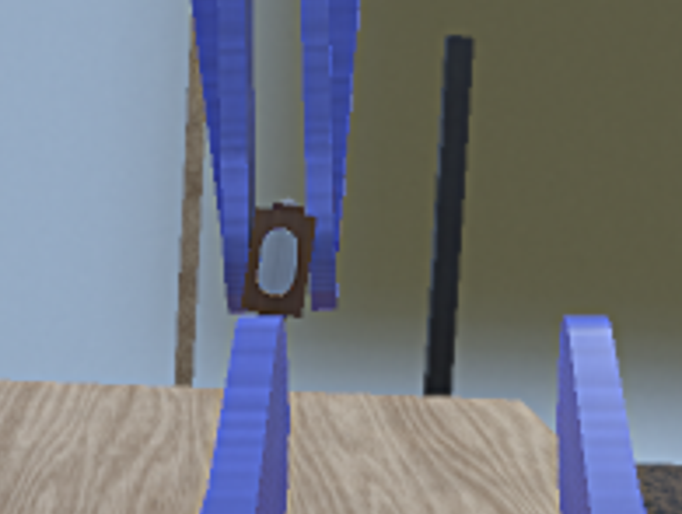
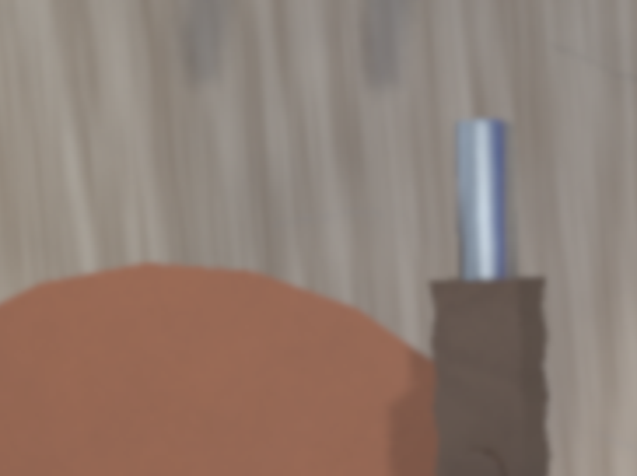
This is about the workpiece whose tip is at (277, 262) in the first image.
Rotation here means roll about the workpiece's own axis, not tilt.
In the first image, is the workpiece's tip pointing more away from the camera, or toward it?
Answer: Toward
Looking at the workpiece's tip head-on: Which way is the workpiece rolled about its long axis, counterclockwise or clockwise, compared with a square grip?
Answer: Clockwise
